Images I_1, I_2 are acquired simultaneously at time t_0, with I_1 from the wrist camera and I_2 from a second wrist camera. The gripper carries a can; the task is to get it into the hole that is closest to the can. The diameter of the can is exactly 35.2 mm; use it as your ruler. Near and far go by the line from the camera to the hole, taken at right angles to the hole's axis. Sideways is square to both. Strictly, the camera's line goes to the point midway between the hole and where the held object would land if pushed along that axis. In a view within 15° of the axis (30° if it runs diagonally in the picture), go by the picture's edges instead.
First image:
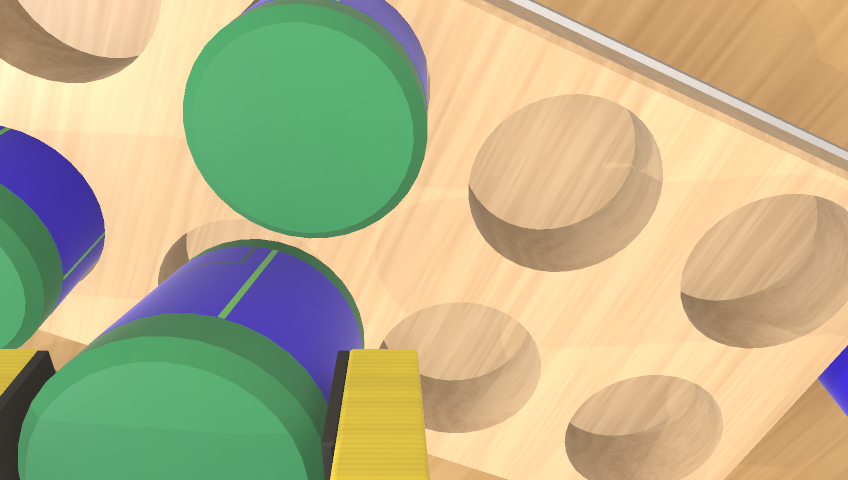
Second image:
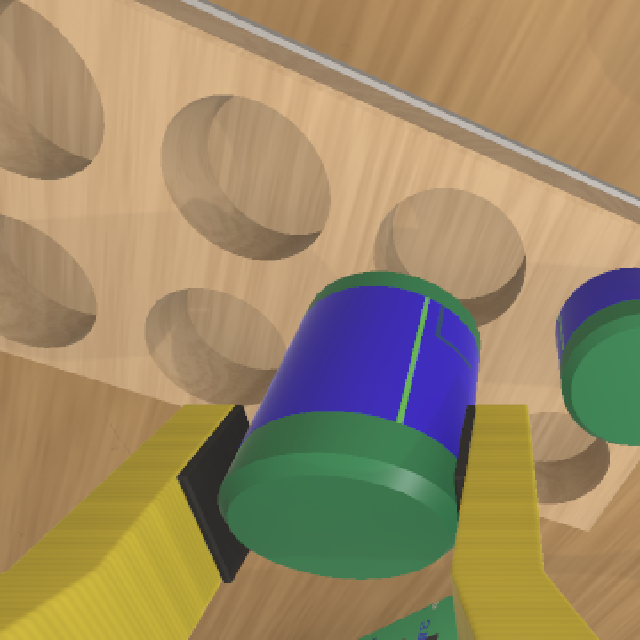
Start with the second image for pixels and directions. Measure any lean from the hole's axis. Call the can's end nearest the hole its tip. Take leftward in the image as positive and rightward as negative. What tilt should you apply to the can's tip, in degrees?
-6.2°
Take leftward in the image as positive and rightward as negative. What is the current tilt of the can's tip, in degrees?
6.2°
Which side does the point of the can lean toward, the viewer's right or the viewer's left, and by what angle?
The viewer's left, 6.2°
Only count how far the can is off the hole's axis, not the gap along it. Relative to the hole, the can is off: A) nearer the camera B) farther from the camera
B
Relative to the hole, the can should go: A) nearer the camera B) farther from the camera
A
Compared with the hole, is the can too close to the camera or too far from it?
Too far
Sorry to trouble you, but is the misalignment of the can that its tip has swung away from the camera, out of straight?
No
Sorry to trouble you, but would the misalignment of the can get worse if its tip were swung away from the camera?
No
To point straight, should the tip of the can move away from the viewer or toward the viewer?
away
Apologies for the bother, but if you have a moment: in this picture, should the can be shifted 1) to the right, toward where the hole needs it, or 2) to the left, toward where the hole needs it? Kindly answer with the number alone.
1
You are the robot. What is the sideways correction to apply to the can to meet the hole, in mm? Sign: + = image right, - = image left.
+4.8 mm
